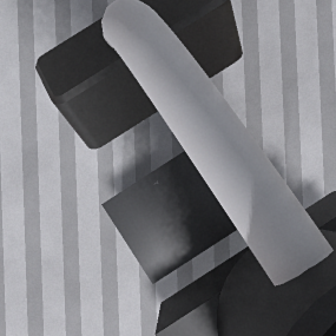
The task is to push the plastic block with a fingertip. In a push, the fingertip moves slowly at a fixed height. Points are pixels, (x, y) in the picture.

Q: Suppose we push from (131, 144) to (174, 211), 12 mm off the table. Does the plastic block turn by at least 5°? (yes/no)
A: no
